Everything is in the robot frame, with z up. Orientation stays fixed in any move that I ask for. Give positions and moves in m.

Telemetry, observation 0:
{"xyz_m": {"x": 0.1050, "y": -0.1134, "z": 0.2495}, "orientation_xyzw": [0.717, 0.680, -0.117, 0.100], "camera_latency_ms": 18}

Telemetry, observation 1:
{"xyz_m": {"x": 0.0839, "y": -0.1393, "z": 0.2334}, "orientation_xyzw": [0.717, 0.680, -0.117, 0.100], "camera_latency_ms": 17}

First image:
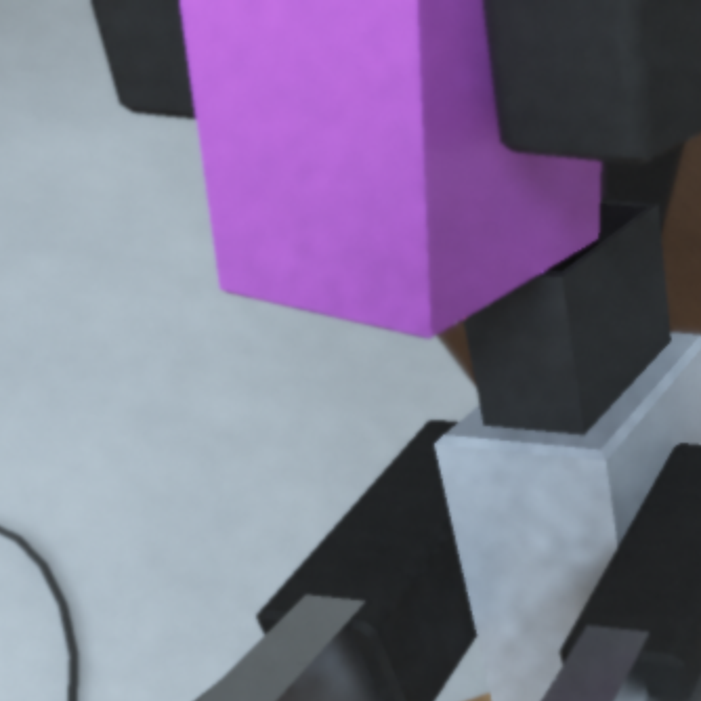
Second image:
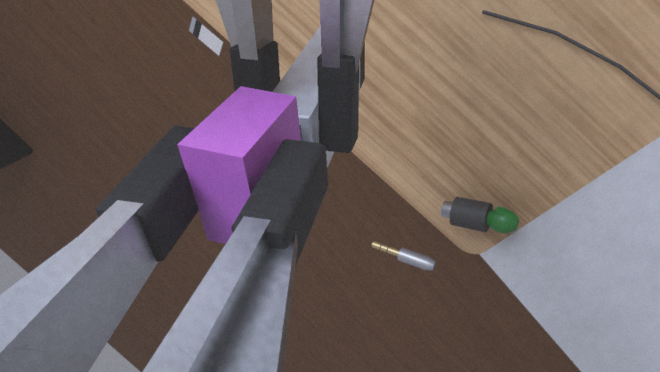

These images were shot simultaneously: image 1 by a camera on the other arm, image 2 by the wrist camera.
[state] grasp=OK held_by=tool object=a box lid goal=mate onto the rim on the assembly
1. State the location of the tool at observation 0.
{"x": 0.1050, "y": -0.1134, "z": 0.2495}
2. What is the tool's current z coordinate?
0.2334
